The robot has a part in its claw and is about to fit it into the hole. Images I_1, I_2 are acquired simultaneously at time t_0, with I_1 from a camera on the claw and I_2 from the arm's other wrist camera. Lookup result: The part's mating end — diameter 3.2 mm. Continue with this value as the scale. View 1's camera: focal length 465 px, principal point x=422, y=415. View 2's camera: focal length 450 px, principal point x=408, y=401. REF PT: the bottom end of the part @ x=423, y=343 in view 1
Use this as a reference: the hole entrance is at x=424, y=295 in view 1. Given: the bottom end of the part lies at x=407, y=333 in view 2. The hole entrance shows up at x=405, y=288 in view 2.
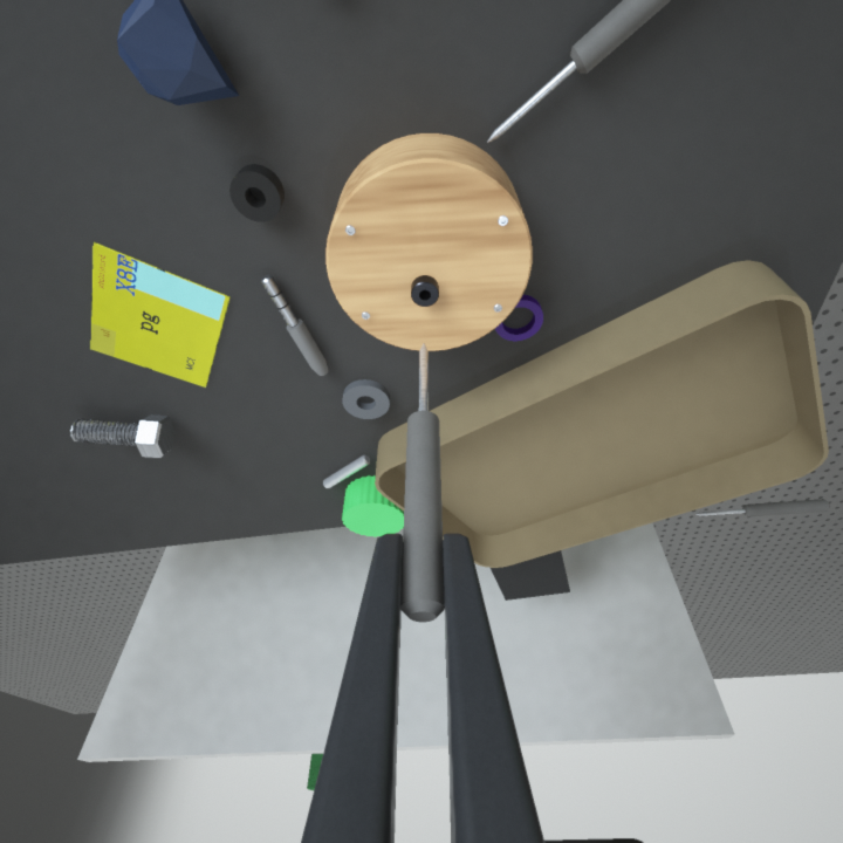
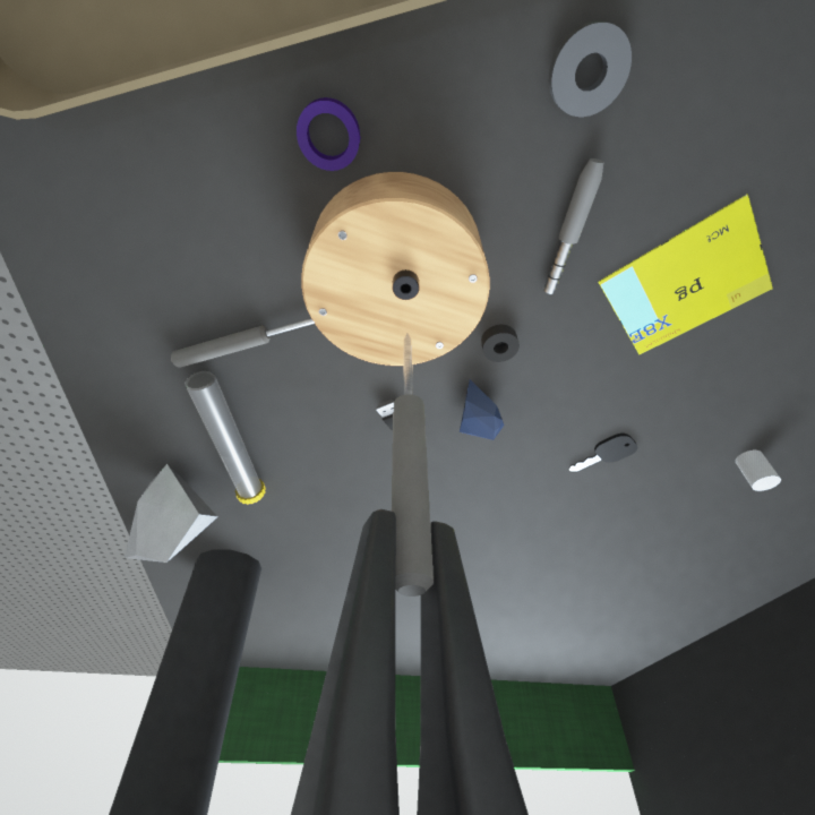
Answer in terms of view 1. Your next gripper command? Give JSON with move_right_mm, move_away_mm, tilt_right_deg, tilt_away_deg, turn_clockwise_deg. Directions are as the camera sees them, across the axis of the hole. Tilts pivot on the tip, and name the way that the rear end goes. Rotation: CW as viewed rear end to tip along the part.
{"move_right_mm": 0.5, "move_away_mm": -0.3, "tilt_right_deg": 0, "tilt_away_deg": 0, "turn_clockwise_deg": 0}
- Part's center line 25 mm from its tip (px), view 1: x=423, y=387
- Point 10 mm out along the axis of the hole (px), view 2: x=405, y=300
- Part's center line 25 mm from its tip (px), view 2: x=408, y=373
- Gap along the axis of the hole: 34.4 mm
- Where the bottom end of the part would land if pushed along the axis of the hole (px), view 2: x=407, y=288
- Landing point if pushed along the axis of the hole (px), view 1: x=423, y=295
